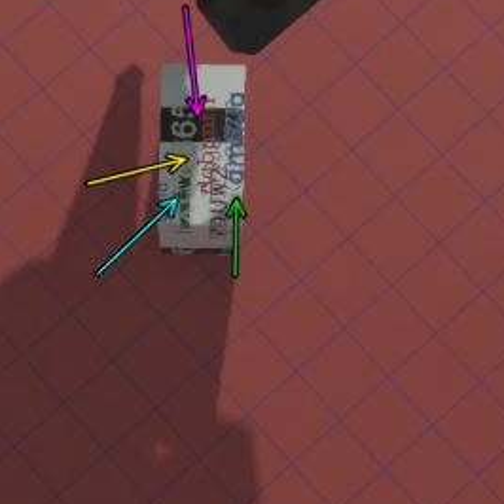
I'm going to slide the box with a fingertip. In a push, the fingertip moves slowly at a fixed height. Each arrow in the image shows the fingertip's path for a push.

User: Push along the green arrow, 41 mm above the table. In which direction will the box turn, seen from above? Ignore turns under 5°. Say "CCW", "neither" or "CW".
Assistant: CCW

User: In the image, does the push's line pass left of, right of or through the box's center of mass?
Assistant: Right of it

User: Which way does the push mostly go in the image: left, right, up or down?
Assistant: up
